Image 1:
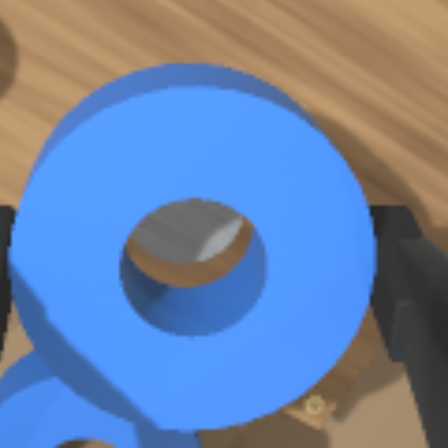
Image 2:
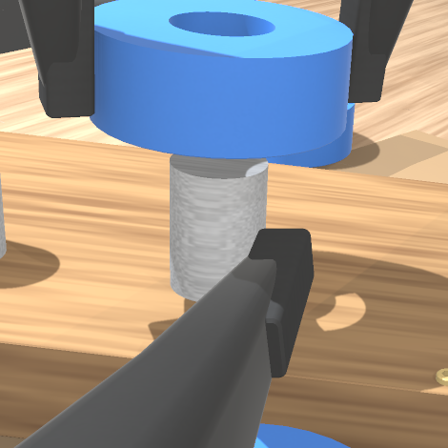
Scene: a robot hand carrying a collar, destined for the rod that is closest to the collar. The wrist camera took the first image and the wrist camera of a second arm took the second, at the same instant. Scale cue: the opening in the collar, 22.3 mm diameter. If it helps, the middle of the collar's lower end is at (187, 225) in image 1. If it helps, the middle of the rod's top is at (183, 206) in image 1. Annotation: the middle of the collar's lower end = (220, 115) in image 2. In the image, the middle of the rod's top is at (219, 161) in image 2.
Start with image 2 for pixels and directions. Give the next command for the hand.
It's lined up and straight, so push it straight on.
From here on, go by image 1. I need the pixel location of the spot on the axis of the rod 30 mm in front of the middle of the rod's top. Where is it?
(192, 266)
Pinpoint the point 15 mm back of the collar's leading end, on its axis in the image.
(191, 256)
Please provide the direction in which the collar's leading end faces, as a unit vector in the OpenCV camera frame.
[0.04, -0.33, 0.94]
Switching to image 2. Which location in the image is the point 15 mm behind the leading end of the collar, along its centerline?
(222, 48)
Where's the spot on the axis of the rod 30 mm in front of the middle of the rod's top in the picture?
(221, 28)
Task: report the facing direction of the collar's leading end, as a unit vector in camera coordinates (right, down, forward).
[-0.11, 0.90, 0.42]
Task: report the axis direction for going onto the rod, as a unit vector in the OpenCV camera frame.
[-0.11, 0.90, 0.42]
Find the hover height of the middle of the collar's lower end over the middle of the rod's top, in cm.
1.1
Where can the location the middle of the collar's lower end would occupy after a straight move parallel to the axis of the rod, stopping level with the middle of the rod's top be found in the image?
(219, 161)
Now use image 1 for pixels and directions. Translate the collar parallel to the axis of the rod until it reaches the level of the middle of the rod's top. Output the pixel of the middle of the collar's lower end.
(184, 206)
